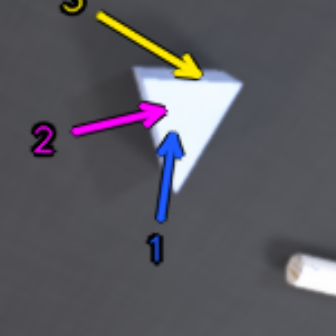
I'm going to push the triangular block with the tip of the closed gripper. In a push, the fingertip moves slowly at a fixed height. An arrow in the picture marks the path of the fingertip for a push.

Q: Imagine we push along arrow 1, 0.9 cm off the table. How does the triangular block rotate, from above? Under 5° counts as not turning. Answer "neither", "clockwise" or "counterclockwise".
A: neither
